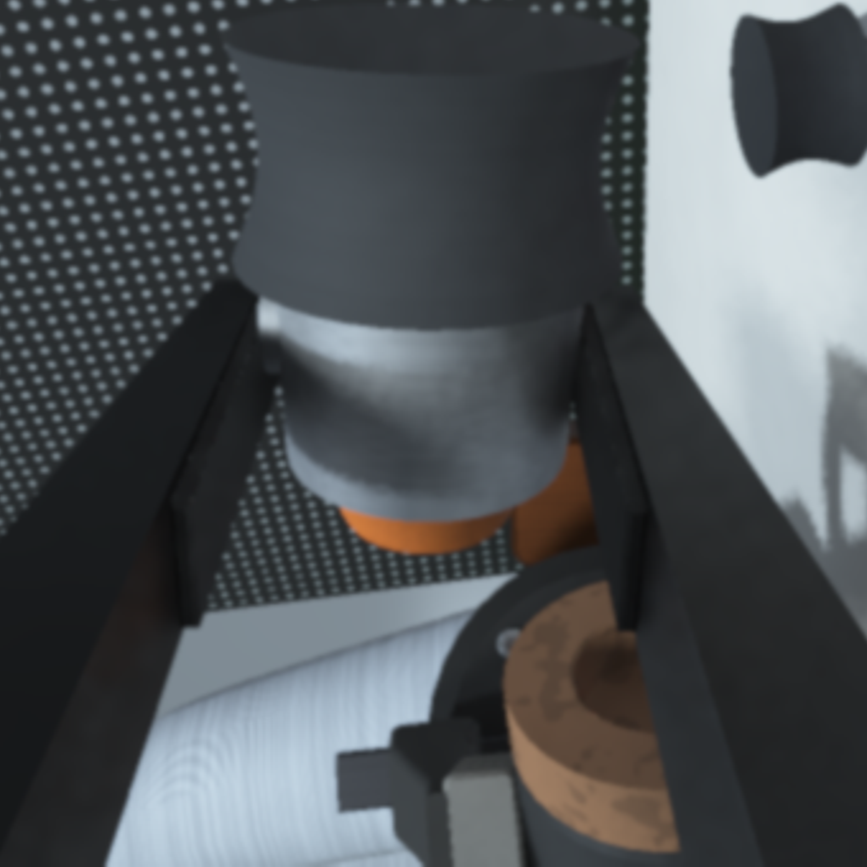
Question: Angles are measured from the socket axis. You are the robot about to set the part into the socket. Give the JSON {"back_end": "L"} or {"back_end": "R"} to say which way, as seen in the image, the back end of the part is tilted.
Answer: {"back_end": "R"}
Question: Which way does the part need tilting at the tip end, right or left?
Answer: Right
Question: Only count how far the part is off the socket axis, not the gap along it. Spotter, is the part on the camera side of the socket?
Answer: Yes
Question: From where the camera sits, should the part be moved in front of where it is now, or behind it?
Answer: behind
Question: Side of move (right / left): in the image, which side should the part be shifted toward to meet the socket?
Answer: Right
